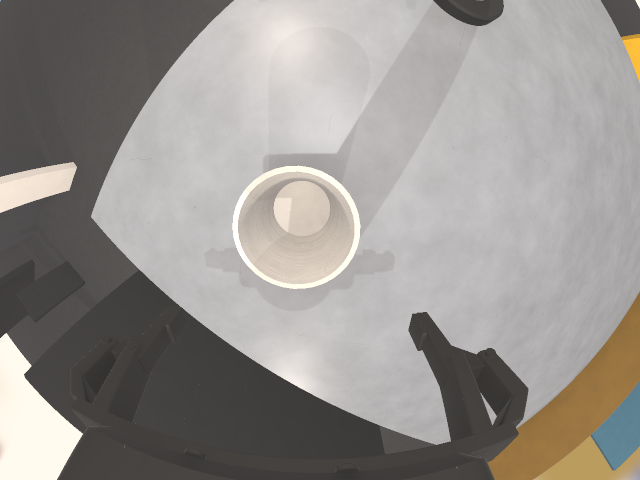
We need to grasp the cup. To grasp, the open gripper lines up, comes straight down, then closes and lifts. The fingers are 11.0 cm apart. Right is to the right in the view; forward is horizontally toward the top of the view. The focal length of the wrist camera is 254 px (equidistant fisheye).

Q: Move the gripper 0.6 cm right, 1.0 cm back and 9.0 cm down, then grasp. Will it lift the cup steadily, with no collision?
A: No

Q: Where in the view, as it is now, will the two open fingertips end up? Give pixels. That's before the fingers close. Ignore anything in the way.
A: (243, 262) and (379, 264)

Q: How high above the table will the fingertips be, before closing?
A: 3.6 cm

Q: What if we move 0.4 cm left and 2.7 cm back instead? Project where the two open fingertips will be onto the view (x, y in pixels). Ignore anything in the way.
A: (191, 353) and (392, 361)

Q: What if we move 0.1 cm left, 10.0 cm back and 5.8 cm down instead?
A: (242, 368) and (366, 371)
